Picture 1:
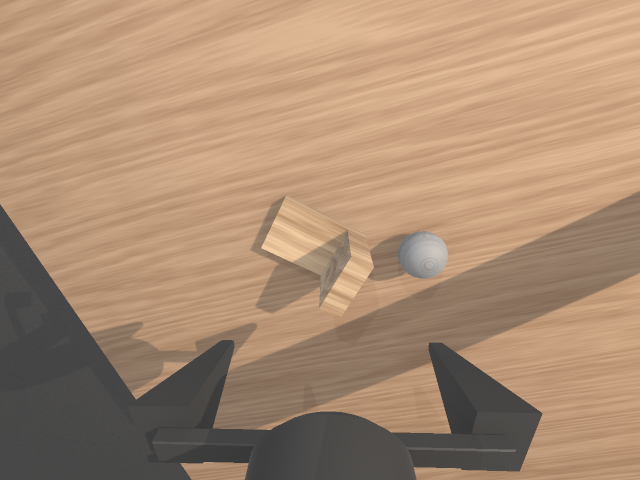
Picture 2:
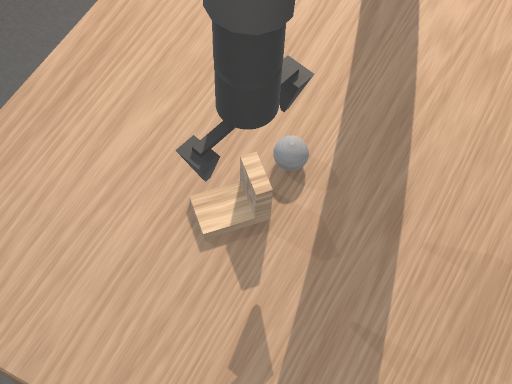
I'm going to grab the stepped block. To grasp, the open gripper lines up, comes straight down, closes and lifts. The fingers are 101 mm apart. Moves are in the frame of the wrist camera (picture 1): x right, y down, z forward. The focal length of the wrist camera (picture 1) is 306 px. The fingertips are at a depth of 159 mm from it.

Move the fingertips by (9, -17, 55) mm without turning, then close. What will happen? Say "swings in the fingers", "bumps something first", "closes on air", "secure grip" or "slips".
closes on air

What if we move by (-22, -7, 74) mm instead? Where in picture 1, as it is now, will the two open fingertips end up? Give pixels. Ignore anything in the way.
(232, 301) and (364, 302)

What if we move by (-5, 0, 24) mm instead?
(237, 329) and (406, 331)
